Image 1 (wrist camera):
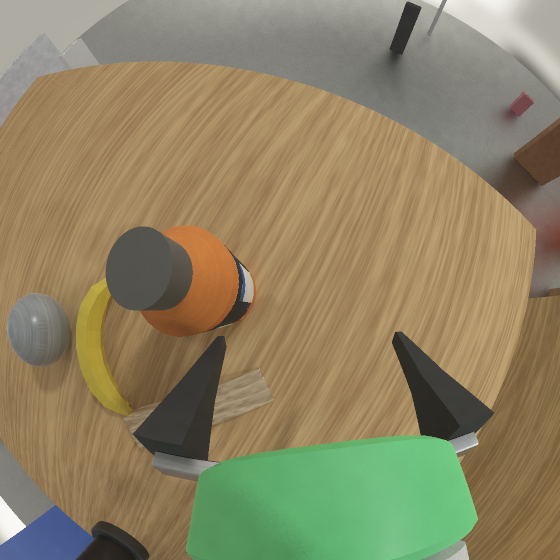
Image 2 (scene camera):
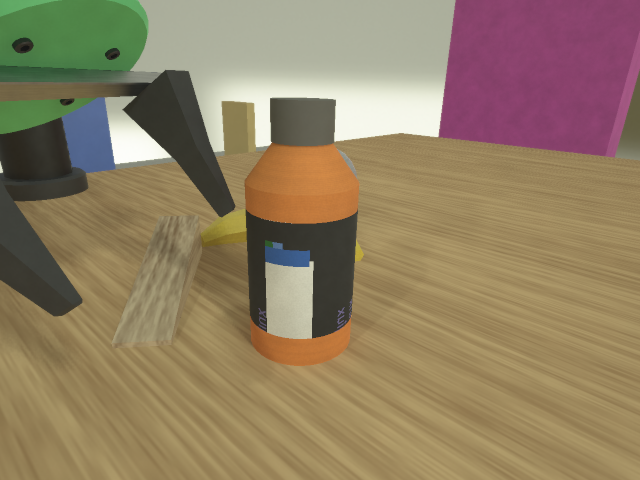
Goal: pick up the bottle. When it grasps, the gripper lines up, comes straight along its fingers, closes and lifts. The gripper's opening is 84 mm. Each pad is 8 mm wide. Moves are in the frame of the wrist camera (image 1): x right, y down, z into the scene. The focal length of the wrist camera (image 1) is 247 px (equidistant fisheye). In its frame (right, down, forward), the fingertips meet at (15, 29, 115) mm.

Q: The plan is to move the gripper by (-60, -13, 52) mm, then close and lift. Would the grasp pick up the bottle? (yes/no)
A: yes

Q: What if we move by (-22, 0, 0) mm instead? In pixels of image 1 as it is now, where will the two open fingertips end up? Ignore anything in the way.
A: (182, 338) and (352, 339)

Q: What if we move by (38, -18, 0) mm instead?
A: (303, 305) and (451, 299)
